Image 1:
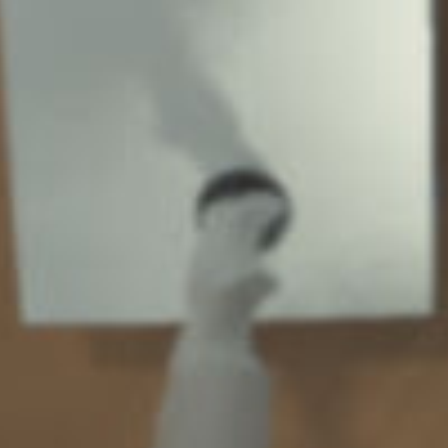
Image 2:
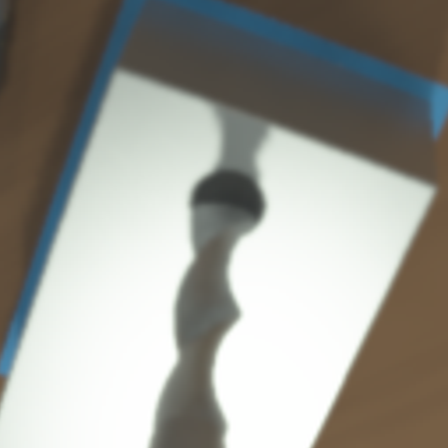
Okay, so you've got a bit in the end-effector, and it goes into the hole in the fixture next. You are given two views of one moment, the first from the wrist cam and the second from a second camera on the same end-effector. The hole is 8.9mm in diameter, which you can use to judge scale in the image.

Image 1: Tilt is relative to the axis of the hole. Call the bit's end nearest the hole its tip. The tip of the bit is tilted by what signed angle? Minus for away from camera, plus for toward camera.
-4°
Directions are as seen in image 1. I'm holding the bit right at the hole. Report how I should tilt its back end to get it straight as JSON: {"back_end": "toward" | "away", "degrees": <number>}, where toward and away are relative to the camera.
{"back_end": "away", "degrees": 4}
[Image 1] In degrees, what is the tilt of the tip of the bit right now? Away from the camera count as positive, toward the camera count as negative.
+4°
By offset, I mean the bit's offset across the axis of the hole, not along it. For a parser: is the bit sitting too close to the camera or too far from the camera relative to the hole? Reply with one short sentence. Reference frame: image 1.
It is too close to the camera.
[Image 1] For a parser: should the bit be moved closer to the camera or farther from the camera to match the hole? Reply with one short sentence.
It should be moved farther from the camera.
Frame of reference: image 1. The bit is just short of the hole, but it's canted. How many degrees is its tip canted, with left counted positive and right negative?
-2°
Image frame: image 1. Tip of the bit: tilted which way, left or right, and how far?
2° to the right
